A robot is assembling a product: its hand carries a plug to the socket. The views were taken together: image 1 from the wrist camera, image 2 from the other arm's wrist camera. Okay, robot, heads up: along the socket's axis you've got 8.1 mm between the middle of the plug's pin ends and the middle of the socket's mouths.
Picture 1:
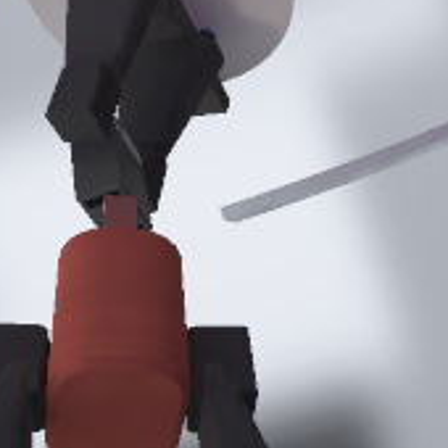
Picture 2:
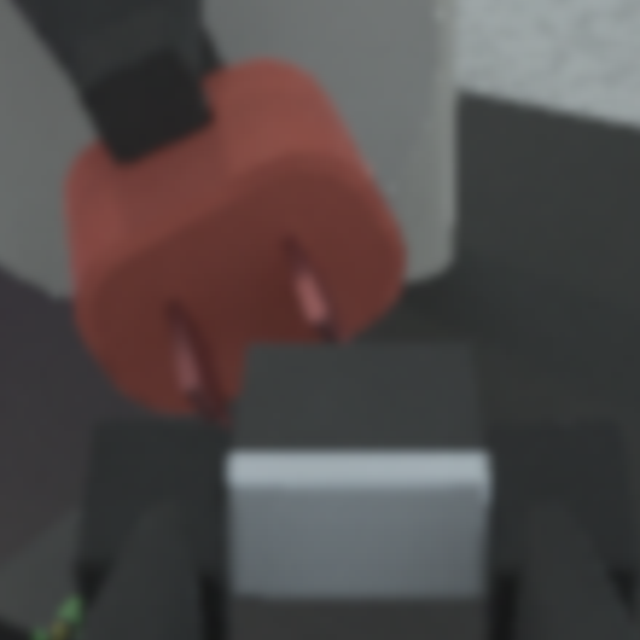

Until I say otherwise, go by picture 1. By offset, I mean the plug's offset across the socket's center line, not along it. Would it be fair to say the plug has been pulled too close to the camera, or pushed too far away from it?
pulled
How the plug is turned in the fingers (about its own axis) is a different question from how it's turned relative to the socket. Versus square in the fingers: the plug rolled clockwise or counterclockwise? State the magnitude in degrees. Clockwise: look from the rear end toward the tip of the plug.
Clockwise, 3.9 degrees
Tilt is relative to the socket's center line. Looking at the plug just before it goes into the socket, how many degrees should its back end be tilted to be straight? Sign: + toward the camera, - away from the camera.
-9.6°
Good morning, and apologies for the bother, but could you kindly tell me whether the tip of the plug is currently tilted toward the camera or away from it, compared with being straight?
Away
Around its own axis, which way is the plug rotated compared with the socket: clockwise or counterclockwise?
Clockwise
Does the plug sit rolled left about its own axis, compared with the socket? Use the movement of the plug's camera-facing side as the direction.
No
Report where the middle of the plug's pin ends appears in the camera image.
(117, 222)
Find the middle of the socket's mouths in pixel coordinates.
(115, 216)
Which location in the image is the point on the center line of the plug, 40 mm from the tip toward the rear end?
(115, 381)
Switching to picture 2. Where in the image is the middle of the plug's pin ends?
(272, 381)
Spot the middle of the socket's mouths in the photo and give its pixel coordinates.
(358, 395)
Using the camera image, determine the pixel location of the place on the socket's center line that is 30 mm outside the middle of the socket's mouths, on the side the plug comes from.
(358, 258)
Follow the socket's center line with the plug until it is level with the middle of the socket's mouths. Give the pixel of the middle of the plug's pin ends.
(268, 423)
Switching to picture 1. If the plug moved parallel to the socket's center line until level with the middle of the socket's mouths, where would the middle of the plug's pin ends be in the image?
(113, 192)
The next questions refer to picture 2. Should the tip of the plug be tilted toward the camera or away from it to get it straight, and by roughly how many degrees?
Toward the camera, 1.9°
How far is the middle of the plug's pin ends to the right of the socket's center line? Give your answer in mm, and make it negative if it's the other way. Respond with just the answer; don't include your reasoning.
-7.2
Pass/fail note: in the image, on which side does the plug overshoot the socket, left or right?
Left
